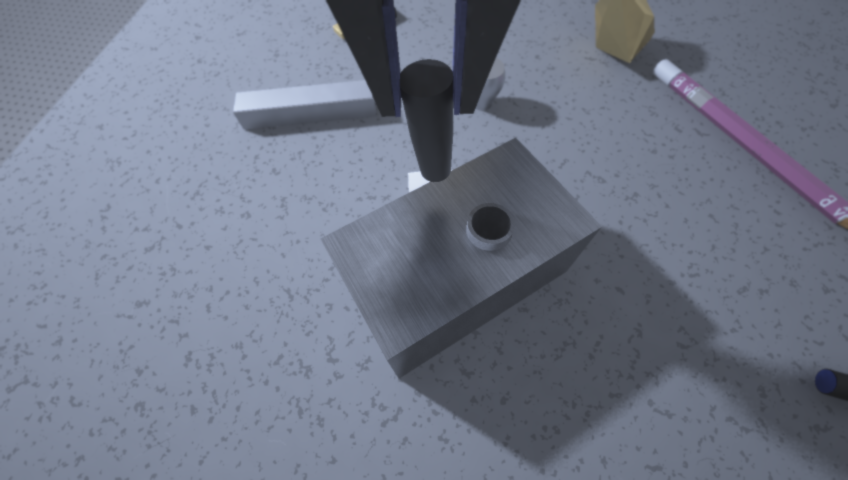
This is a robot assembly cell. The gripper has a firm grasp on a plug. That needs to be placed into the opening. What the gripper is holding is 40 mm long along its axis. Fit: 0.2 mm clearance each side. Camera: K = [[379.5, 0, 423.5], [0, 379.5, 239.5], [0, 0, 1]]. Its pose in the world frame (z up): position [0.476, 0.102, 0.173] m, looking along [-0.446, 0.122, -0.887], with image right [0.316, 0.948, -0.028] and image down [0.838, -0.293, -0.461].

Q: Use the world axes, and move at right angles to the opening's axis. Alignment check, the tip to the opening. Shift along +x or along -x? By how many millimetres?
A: +x, 21 mm

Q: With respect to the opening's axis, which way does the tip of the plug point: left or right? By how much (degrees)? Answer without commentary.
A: Right, 3.9 deg

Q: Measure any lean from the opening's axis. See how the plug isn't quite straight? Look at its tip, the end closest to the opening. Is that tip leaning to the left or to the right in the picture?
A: Right

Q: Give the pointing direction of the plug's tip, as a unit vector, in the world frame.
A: [0.02, 0.06, -1.00]

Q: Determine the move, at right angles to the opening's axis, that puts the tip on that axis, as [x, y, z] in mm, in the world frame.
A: [21.2, 14.4, 0.0]

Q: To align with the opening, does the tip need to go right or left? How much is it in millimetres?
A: Right, 22 mm

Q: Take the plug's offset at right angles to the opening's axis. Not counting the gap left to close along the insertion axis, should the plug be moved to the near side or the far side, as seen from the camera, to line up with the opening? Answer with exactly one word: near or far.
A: near
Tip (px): x=435, y=169
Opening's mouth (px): x=491, y=222
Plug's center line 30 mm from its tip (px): x=428, y=106
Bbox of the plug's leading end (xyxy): [420, 157, 451, 182]
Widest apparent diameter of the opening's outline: 39 px
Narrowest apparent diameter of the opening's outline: 33 px
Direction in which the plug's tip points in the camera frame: [0.10, 0.46, 0.88]
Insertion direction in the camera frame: [0.03, 0.46, 0.89]

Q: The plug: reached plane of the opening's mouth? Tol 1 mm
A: No
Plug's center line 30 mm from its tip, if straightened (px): x=435, y=105
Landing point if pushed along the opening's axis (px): x=435, y=189
